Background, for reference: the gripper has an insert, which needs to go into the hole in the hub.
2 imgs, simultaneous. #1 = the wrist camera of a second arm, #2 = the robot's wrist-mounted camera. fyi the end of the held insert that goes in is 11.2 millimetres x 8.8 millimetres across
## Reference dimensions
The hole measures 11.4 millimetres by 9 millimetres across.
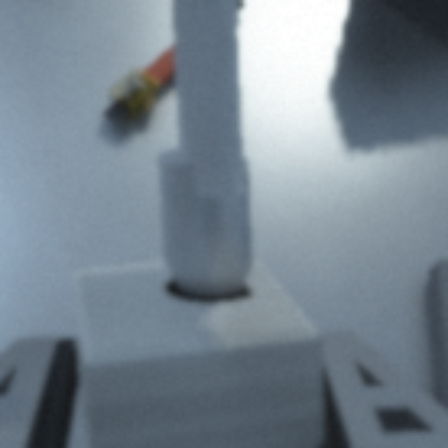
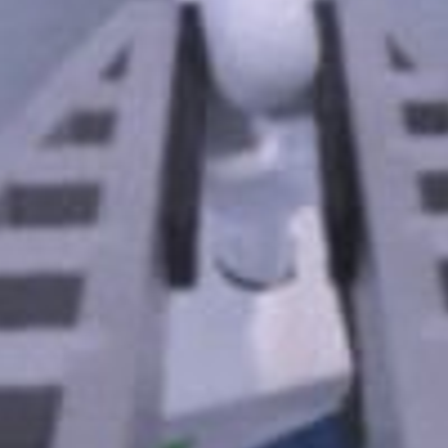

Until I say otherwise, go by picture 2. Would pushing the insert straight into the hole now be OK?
Yes. It's lined up and straight, so push it straight in.
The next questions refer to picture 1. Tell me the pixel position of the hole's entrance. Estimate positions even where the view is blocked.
(215, 284)
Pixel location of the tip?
(215, 283)
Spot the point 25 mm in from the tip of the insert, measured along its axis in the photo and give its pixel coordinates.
(205, 57)
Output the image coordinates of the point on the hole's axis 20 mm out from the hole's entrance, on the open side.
(208, 106)
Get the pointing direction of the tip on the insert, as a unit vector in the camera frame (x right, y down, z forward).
[0.04, 0.98, 0.22]
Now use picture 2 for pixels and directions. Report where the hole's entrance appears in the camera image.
(260, 241)
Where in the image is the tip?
(260, 241)
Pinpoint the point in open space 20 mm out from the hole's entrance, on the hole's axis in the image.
(258, 178)
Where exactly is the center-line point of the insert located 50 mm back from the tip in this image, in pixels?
(254, 48)
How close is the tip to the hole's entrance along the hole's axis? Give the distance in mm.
0.1 mm
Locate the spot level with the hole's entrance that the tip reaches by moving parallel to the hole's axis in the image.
(260, 241)
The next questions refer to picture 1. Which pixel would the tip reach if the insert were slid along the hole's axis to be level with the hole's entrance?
(215, 284)
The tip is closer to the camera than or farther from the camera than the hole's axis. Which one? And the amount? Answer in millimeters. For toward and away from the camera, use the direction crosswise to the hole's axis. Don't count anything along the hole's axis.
0.0 mm
